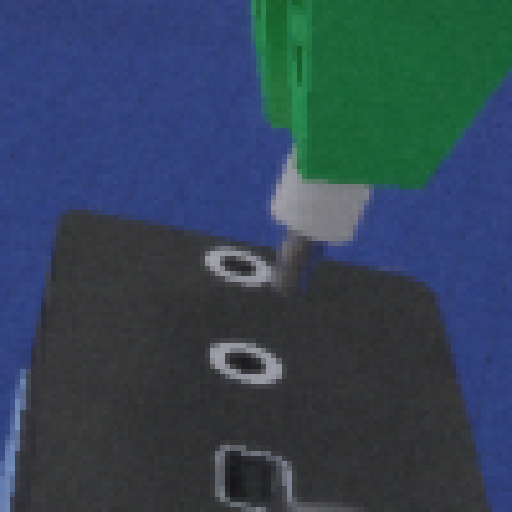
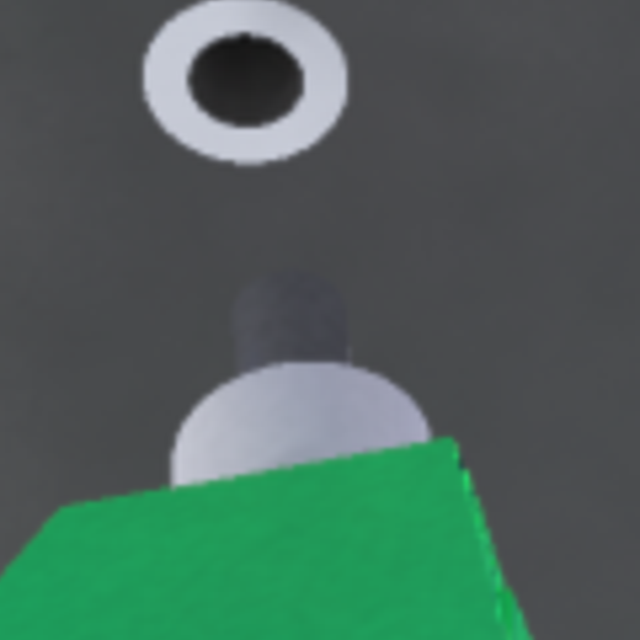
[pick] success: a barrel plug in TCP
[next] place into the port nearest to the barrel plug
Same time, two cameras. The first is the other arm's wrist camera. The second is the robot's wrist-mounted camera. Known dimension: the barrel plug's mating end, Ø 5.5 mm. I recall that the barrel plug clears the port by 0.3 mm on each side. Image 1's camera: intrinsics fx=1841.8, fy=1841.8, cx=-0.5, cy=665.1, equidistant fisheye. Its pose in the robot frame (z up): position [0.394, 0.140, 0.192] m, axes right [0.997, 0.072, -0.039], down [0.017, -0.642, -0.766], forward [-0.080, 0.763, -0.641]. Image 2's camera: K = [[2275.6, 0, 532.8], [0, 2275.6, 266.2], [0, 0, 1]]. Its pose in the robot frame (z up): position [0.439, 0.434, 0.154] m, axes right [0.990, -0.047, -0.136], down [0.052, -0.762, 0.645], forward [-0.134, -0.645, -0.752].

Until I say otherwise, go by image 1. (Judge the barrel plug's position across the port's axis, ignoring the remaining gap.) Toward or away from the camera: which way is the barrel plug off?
Toward the camera
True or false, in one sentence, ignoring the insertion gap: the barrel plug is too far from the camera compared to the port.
False, it is not too far from the camera.
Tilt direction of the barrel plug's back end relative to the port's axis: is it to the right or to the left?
Right
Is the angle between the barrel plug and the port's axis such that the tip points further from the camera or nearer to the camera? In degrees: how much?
2 degrees nearer
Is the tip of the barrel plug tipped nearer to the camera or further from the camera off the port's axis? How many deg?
2 degrees nearer
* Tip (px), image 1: (286, 289)
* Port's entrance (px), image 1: (245, 362)
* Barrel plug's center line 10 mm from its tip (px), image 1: (309, 226)
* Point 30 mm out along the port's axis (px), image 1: (299, 175)
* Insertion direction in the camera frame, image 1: [-0.17, 0.75, 0.64]
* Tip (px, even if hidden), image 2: (287, 303)
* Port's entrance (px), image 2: (246, 81)
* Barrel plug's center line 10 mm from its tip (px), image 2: (301, 443)
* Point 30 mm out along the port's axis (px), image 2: (228, 489)
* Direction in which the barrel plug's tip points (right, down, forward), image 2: [-0.14, -0.62, 0.77]
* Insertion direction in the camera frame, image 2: [-0.07, -0.64, 0.76]
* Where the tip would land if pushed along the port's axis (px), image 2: (291, 128)
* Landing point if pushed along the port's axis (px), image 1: (260, 377)
